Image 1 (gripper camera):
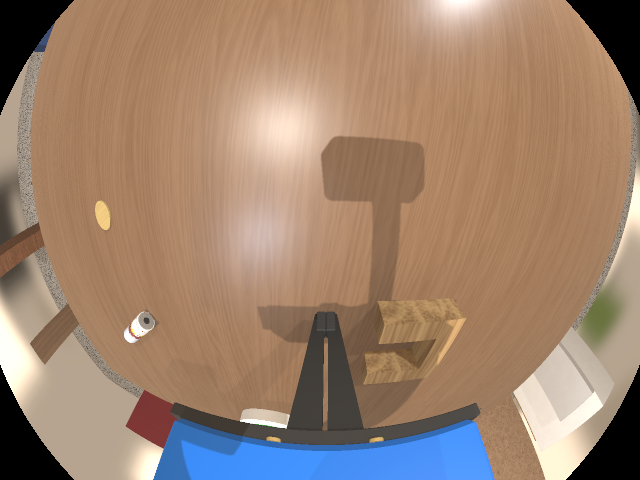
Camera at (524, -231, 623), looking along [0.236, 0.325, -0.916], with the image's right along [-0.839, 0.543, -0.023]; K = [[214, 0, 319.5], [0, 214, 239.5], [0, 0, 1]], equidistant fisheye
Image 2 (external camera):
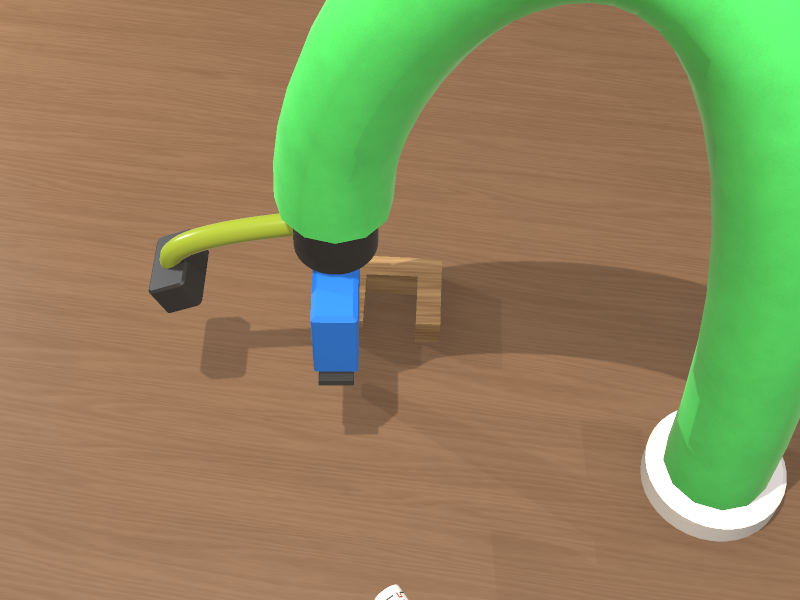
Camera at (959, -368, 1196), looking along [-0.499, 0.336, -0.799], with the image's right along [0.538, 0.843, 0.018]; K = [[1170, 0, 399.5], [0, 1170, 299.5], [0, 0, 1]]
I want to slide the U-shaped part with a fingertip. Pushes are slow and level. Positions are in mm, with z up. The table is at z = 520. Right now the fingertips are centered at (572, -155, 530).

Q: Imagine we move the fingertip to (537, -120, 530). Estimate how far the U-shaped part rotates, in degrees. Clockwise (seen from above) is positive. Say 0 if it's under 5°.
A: 14
